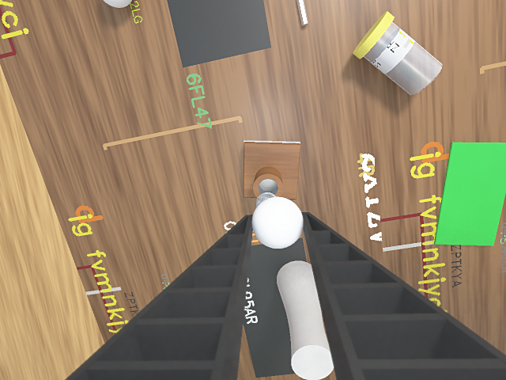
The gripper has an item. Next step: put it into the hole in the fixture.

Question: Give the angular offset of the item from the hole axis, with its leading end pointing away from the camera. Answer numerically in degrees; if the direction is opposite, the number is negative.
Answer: 1.9
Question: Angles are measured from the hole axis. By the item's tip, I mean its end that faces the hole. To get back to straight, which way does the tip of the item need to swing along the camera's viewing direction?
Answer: Toward the camera
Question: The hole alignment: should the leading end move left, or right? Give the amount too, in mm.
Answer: 0 mm
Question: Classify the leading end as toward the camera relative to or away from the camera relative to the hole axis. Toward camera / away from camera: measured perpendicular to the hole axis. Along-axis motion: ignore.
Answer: toward
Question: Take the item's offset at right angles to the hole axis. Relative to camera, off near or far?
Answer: Near
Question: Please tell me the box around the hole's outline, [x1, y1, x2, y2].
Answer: [258, 179, 277, 197]
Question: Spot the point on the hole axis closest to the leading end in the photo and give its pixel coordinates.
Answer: (267, 209)
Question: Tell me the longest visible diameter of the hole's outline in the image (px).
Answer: 19 px
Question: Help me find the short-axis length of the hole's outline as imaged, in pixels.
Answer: 18 px
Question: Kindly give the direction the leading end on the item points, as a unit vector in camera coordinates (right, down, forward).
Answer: [-0.13, -0.29, 0.95]
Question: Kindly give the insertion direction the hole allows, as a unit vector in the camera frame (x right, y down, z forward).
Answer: [0.06, -0.32, 0.95]
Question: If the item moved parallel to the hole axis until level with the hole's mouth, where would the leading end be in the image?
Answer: (267, 182)
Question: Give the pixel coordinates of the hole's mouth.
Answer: (268, 188)
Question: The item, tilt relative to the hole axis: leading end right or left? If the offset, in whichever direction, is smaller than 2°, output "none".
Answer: left
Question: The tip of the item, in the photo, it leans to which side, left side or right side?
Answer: left
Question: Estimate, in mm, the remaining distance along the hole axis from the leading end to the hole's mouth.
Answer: 41 mm
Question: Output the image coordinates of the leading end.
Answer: (266, 202)
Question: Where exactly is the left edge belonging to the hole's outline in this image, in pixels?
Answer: (258, 188)
